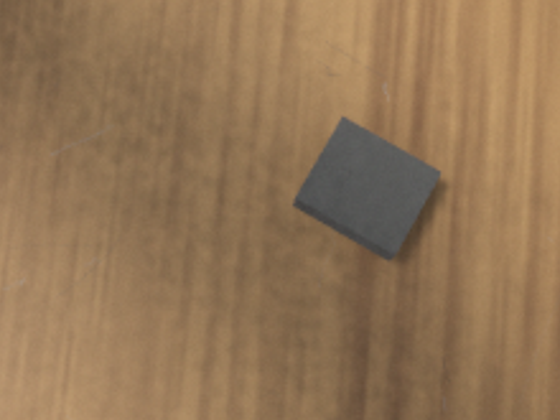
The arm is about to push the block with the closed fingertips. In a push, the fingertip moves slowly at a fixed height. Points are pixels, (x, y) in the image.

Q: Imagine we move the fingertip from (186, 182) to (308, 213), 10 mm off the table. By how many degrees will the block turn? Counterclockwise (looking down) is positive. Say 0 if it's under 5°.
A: 15
